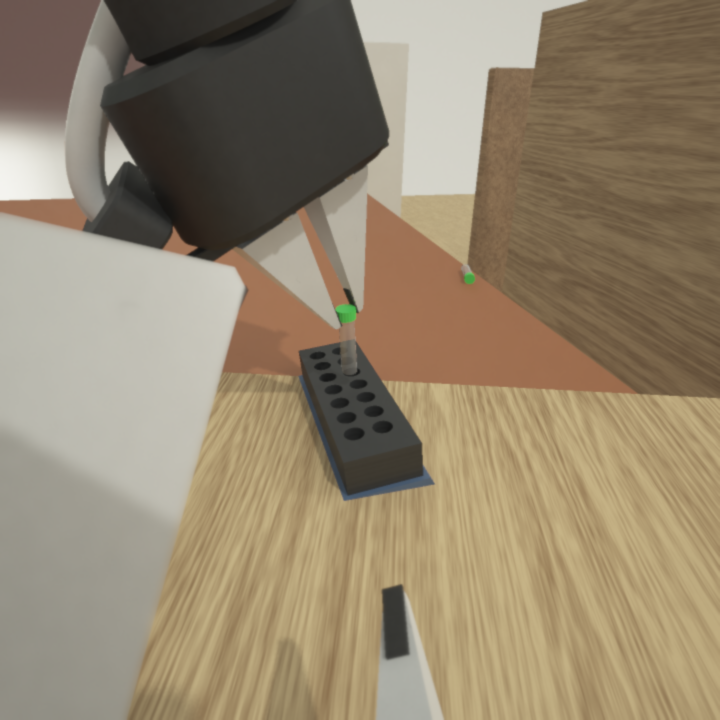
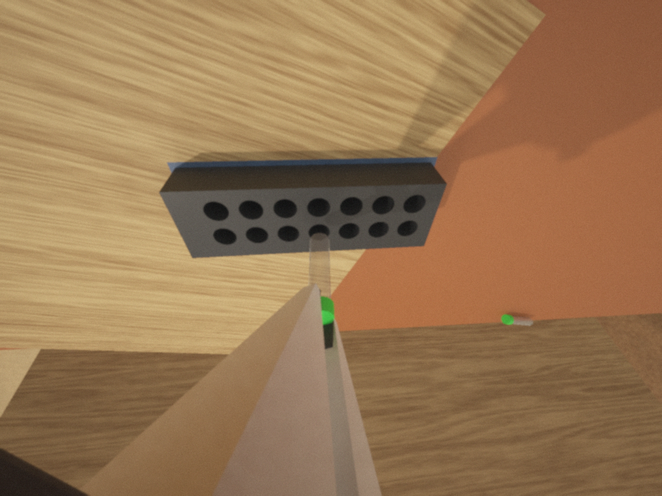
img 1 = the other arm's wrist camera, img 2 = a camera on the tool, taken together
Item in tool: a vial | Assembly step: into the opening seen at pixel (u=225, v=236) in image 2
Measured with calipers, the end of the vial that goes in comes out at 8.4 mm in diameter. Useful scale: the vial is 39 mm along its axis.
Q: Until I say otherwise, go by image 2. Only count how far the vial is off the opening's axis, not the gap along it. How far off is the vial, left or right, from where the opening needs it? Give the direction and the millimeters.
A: 42 mm right
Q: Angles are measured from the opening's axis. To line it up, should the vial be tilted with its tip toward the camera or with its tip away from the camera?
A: Tilt it 2° with its tip away from the camera.
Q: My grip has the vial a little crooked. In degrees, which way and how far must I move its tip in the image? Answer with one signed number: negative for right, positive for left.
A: 3°
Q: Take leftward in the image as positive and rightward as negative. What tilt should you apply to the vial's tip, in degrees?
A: 3°
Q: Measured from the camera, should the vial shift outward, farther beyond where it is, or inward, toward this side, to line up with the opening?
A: Outward
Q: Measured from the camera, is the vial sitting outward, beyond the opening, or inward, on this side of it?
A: Inward
